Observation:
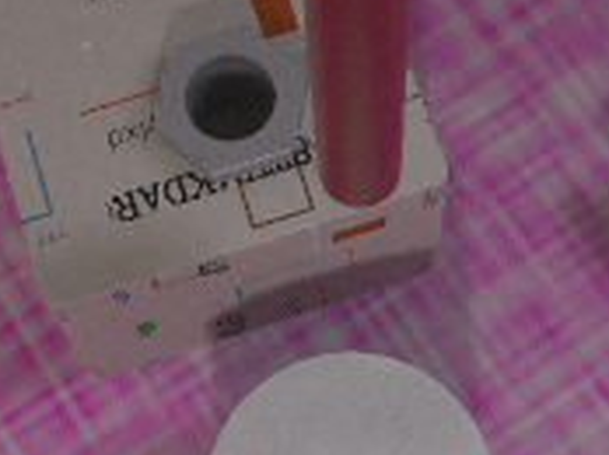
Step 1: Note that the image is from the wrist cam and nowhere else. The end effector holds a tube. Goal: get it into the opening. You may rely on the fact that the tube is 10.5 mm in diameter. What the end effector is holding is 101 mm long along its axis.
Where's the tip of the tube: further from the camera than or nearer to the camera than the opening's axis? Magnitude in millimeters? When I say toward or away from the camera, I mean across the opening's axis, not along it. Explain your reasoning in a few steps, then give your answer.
Tip at [359, 167], opening at [230, 97]
Gap along the axis ≈ 26.6 mm
Pushed straight in, it lands at [360, 223]
Its miss has a component of 140.7 px nearer to the camera
Scale that way ≈ 6.97 px/mm
Offset = 140.7 / 6.97 = 20.2 mm
=> Nearer, 20.2 mm
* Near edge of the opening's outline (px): [234, 140]
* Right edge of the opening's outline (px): [275, 92]
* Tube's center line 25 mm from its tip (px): [358, 102]
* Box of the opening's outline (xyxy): [184, 54, 275, 141]
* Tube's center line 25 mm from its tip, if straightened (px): [358, 102]
